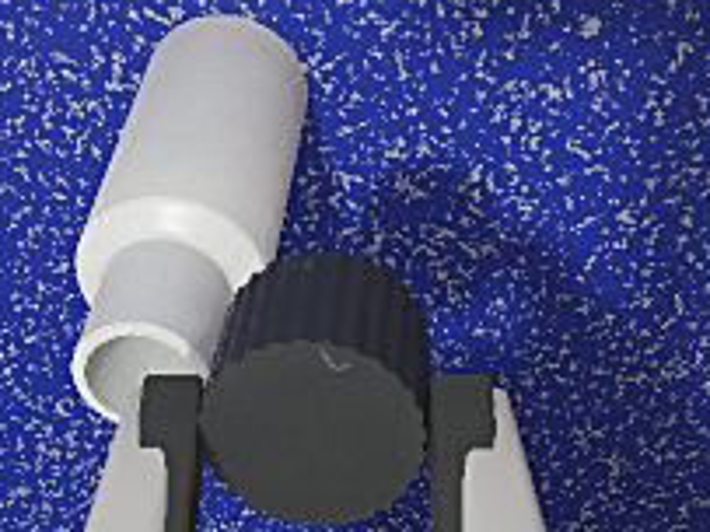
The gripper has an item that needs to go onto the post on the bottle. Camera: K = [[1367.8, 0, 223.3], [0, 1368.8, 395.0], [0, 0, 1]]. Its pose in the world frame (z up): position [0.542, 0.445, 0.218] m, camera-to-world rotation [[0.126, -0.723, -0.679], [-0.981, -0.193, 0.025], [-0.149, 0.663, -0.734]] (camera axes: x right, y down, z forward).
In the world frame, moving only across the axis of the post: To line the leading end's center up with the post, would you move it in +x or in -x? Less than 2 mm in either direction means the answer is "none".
-x

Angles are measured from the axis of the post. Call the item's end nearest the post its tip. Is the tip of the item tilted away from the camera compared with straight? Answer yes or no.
yes

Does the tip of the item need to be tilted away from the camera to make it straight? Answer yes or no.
no

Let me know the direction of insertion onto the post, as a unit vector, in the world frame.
[0.00, 0.00, -1.00]

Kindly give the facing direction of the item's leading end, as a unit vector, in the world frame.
[-0.13, -0.01, -0.99]

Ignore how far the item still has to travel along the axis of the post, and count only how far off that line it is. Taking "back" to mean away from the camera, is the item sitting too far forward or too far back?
too far forward

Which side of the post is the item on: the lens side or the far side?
the lens side
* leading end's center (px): (325, 342)
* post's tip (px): (141, 380)
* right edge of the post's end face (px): (210, 395)
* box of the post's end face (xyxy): [71, 324, 210, 431]
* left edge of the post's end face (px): (72, 364)
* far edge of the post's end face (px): (132, 429)
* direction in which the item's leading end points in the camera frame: [0.14, -0.56, 0.81]
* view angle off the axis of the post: 43.1°
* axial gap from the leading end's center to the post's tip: 7.8 mm
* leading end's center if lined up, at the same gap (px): (129, 418)
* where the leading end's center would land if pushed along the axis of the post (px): (331, 303)
